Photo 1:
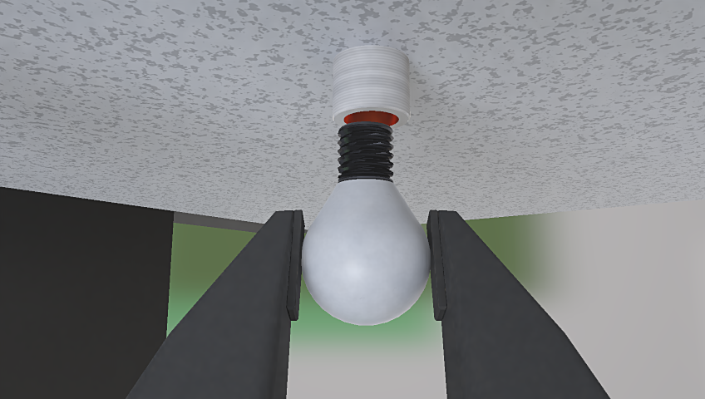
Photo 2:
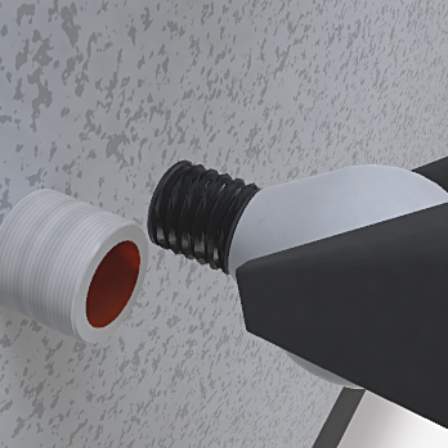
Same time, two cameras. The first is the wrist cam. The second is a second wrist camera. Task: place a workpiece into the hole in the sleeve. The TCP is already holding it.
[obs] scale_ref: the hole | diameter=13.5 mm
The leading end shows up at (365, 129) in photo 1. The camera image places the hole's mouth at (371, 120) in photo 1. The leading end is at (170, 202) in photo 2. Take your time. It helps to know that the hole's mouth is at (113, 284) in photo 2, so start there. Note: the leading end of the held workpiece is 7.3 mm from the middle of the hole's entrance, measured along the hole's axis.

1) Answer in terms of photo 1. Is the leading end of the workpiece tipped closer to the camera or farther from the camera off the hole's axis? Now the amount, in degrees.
0°
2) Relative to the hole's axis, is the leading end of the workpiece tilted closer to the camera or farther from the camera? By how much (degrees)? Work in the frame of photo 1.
0°
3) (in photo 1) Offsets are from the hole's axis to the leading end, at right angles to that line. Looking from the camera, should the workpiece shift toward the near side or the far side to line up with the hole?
Far side
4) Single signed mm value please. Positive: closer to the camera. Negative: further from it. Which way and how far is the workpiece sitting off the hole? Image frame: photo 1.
16
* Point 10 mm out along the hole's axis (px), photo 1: (371, 160)
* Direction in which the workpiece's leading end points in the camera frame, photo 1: [0.00, -0.99, 0.17]
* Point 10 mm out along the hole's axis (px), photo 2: (173, 310)
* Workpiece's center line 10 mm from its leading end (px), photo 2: (237, 228)
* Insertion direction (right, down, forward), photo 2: [-0.86, -0.37, 0.35]
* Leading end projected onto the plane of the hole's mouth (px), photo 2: (123, 184)
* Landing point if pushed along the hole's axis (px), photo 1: (365, 96)
